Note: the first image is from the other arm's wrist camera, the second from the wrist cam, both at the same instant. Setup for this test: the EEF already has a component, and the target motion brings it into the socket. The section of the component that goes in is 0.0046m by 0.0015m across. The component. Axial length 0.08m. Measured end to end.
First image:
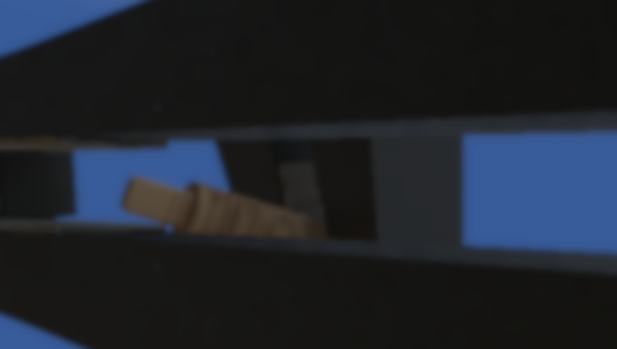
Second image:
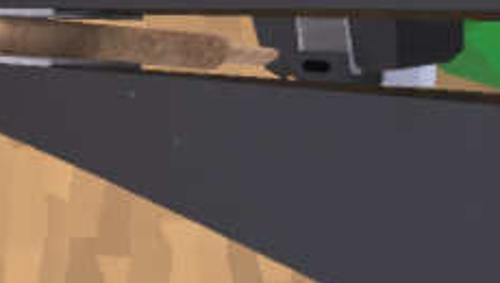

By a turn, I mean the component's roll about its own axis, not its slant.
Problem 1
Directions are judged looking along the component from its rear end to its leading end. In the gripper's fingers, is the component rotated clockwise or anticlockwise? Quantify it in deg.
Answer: anticlockwise, 20.0°
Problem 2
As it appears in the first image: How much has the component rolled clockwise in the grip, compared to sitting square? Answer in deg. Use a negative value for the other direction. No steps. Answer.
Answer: 20.0
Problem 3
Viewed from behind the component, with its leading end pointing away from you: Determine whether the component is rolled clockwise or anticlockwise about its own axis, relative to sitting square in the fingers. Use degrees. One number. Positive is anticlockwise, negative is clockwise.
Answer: 20.0
